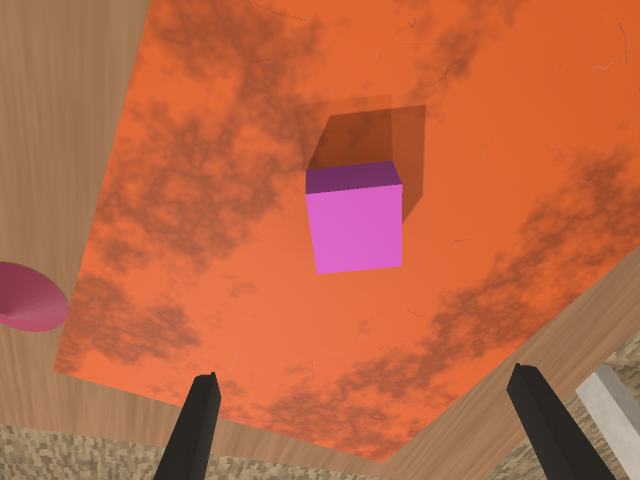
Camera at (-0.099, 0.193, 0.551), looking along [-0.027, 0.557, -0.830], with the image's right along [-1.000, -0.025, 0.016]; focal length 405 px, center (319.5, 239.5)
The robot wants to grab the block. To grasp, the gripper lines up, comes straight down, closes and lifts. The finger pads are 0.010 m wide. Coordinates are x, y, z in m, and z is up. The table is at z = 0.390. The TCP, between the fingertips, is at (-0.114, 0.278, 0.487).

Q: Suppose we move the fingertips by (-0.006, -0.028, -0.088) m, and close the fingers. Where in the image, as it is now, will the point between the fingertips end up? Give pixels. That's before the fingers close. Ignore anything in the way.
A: (361, 146)

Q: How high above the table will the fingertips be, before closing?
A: 0.008 m

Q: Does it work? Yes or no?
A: No

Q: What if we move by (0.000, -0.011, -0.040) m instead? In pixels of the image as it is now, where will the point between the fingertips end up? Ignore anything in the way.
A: (353, 251)

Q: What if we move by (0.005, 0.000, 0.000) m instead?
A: (345, 380)

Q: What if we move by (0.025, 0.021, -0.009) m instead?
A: (272, 400)

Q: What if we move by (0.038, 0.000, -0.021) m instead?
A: (226, 319)

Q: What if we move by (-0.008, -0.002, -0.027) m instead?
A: (382, 301)

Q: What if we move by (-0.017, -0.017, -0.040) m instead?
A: (408, 237)

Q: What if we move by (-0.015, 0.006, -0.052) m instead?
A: (390, 270)

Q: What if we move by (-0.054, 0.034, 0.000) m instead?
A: (535, 452)
